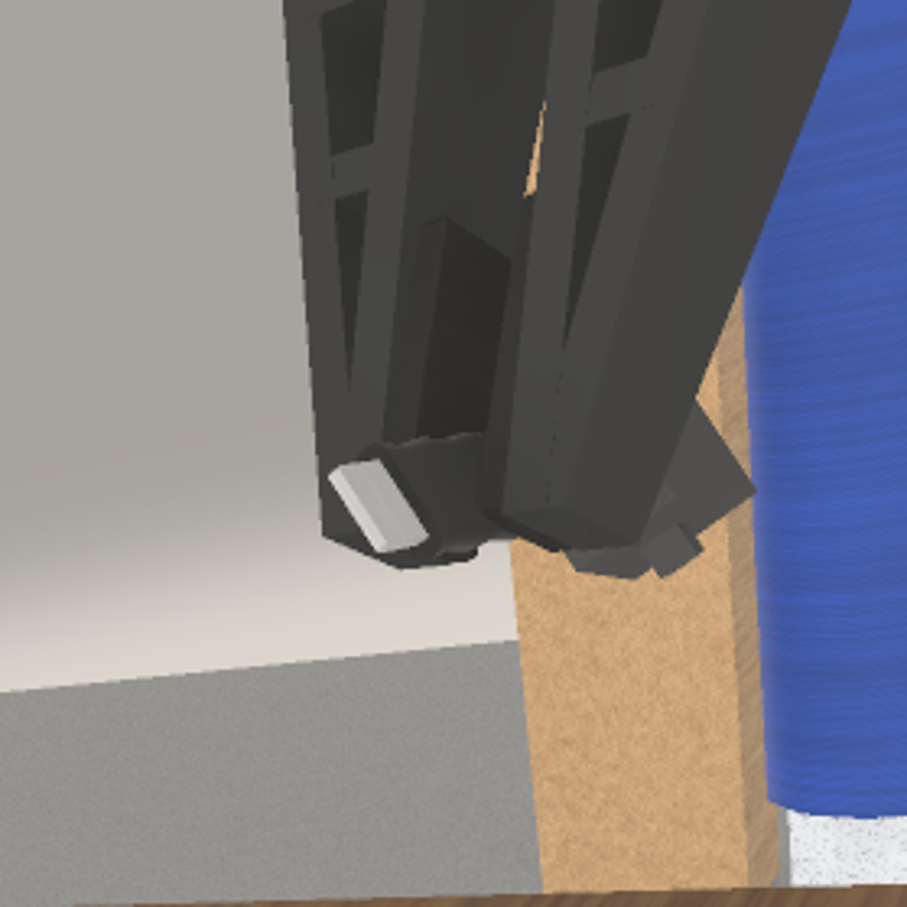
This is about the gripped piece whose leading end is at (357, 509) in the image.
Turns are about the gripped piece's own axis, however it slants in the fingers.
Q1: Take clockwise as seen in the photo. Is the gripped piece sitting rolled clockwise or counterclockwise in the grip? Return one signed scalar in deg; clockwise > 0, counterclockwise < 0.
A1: -30

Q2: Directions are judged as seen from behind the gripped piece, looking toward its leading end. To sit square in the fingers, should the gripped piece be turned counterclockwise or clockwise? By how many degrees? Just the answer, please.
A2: counterclockwise, 30 degrees
